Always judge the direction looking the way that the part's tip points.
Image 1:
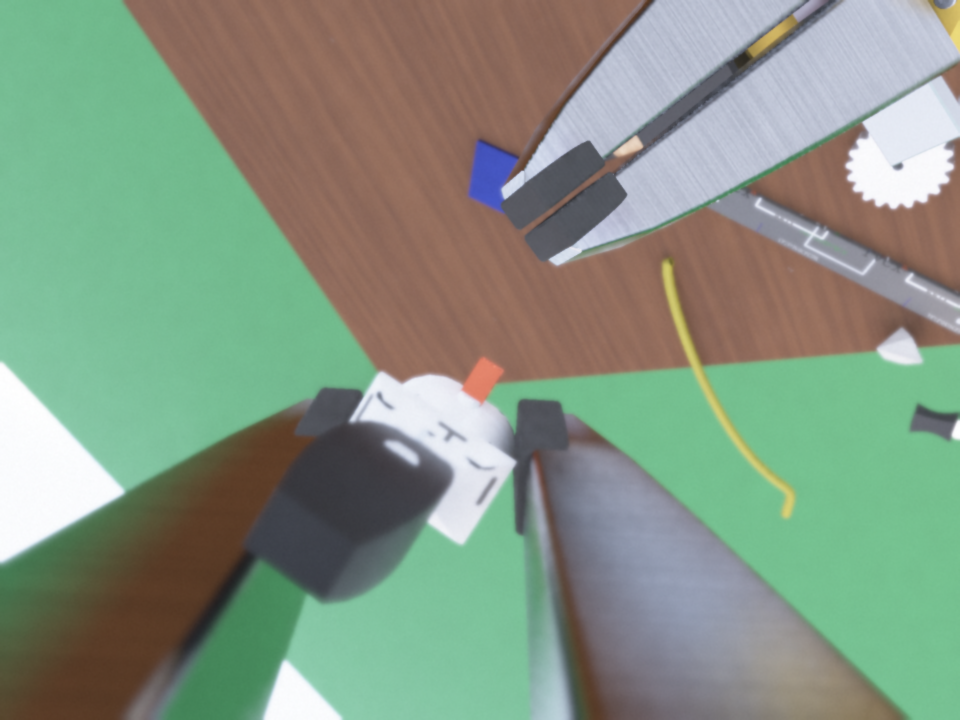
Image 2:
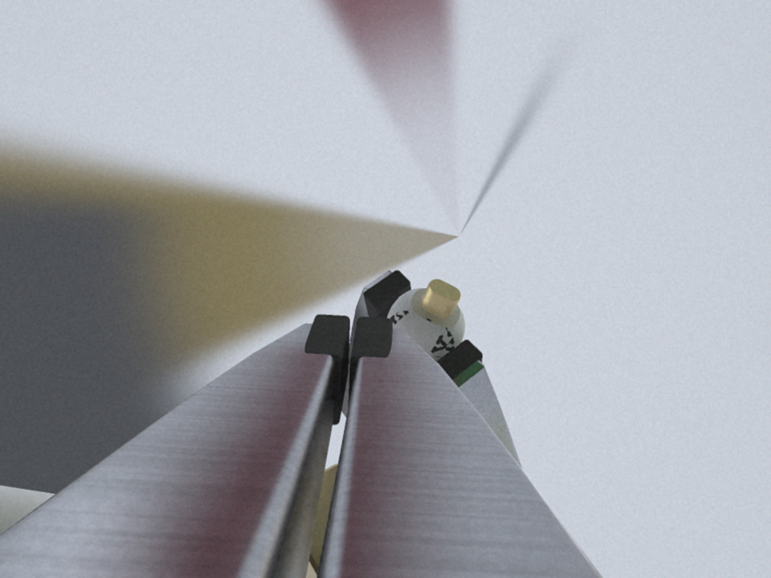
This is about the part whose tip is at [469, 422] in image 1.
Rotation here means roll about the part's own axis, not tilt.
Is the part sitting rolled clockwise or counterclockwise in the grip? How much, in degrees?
29.3° clockwise
